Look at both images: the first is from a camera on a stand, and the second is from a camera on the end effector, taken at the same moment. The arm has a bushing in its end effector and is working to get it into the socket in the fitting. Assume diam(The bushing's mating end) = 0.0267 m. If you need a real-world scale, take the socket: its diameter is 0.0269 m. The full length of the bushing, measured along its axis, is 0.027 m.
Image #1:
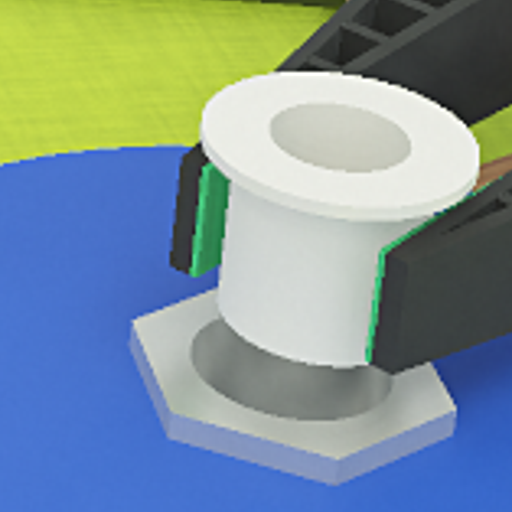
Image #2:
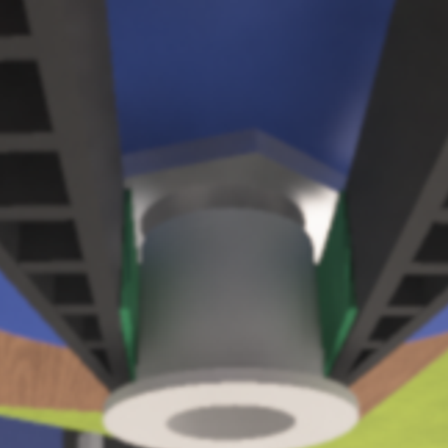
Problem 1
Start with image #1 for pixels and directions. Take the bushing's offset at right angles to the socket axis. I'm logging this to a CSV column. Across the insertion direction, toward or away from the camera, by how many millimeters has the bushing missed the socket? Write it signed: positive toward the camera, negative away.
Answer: -3.7

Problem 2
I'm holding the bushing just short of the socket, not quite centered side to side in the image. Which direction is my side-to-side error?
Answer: Rightward.
